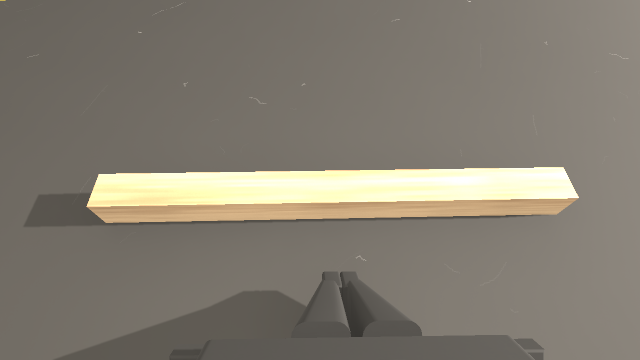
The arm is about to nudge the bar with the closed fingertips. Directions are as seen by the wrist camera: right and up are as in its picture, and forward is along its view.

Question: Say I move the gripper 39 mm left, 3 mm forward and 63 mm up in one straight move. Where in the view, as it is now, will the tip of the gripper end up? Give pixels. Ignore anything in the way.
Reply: [252, 151]

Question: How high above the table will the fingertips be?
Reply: 42 mm

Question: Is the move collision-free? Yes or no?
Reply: Yes
